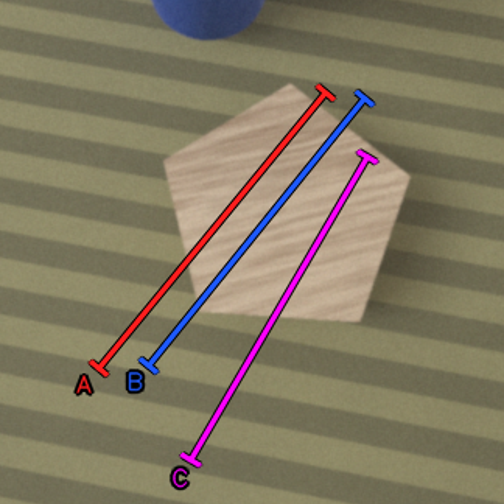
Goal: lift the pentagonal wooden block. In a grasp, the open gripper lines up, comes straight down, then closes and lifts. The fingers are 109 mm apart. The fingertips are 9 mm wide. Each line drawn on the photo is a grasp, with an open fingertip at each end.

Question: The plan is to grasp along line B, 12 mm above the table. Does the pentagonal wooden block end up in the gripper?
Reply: Yes.
